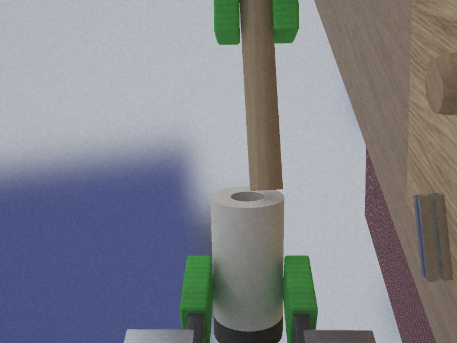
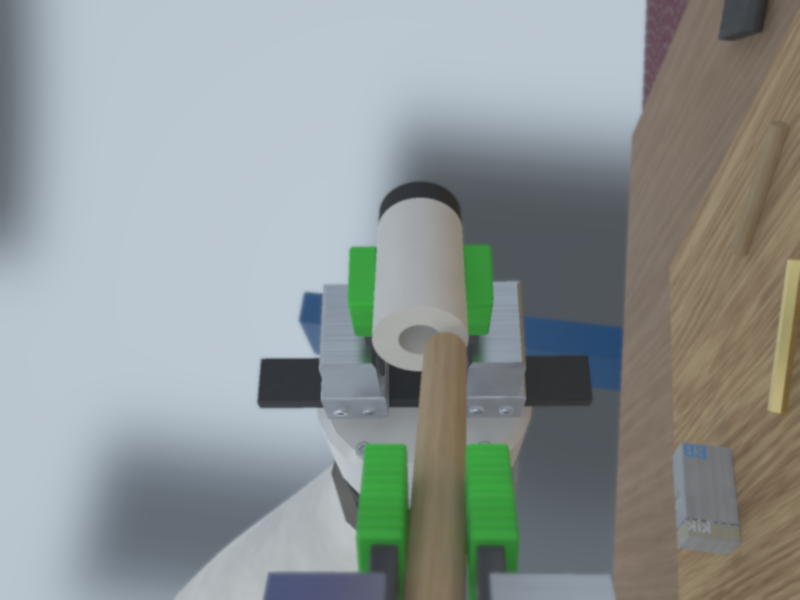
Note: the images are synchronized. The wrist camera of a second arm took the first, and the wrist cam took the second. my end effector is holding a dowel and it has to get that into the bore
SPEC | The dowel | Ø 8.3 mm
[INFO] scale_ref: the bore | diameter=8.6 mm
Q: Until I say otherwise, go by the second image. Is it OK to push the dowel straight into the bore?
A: Not yet. Tilt the dowel's back end 3 degrees to the right and 16 degrees away from the viewer, pivoting on its leading end. Shift the dowel 4.8 mm to the left and 1.0 mm toward the viewer. Then guide it straight in.
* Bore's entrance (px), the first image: [247, 196]
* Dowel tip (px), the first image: [266, 190]
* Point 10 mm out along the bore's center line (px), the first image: [247, 158]
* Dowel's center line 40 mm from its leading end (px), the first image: [257, 34]
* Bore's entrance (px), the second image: [420, 339]
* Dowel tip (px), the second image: [445, 350]
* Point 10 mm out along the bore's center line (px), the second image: [420, 379]
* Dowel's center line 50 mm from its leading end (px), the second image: [436, 539]
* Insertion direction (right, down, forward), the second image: [0.02, -0.71, 0.71]
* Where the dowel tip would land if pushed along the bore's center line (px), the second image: [444, 343]
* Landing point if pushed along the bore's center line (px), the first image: [266, 197]

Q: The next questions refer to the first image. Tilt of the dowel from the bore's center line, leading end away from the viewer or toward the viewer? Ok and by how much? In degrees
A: Toward, 16 degrees

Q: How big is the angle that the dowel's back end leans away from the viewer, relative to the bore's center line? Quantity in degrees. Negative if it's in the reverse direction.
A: 16
